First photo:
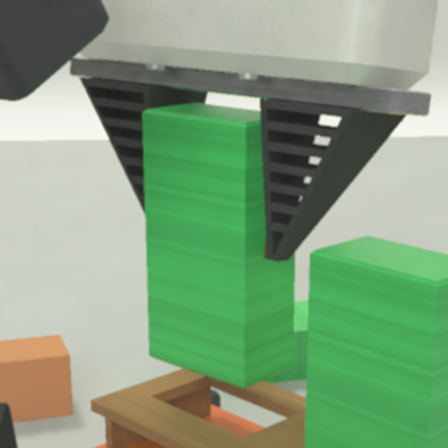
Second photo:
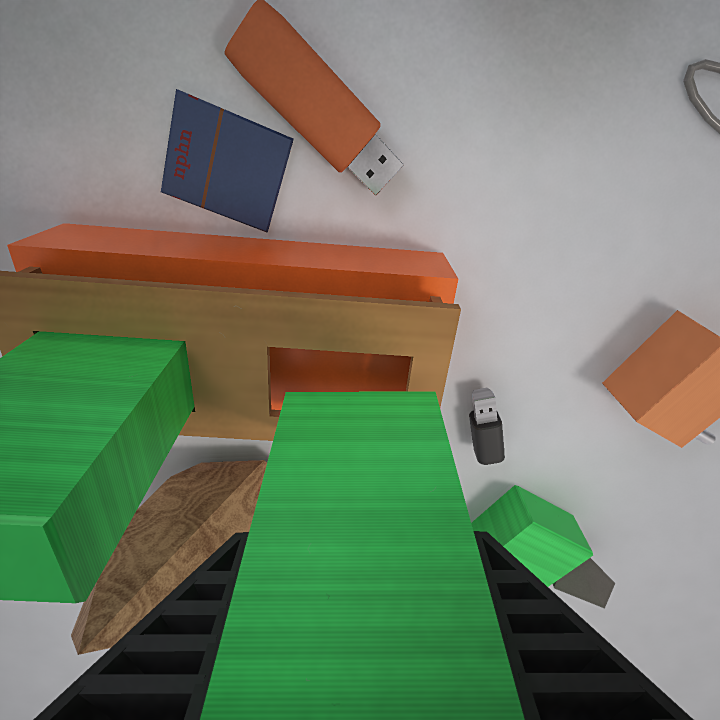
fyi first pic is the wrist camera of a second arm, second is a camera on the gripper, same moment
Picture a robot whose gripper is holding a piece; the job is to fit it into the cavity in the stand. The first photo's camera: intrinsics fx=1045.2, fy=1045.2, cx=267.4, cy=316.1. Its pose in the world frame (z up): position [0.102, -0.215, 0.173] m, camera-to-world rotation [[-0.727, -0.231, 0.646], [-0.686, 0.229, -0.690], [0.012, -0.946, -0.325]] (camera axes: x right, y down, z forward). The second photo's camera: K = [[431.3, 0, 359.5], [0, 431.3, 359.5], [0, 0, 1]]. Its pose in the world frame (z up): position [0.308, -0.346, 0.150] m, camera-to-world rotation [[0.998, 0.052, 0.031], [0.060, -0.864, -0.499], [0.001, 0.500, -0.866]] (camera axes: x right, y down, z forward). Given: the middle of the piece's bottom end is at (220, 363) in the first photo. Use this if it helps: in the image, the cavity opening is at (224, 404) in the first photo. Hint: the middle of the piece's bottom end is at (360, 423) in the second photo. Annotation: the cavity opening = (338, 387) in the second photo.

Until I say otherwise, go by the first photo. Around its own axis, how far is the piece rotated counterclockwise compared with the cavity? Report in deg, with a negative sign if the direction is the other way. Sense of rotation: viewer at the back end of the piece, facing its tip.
5
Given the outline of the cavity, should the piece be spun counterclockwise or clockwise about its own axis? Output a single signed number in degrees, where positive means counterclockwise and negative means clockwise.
-5
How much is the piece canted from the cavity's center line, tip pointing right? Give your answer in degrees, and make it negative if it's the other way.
0
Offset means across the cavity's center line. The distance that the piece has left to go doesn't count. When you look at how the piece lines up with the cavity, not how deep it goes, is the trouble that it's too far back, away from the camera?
Yes
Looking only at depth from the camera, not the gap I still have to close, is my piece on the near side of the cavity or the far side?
It's on the far side.
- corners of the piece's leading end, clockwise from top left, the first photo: (153, 358), (199, 341), (288, 369), (243, 389)
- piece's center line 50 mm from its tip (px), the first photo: (219, 200)
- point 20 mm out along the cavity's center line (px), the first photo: (224, 341)
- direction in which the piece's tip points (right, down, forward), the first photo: [-0.01, 0.95, 0.32]
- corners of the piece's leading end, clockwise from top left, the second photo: (290, 393), (430, 392), (425, 451), (296, 452)
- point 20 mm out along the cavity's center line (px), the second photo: (334, 433)
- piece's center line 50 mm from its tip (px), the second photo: (361, 608)
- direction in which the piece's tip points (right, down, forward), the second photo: [0.00, -0.50, 0.87]
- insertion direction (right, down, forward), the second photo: [0.00, -0.50, 0.87]
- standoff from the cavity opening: 9.8 mm
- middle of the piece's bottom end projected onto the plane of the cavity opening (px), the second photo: (360, 402)
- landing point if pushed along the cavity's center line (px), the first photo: (220, 393)
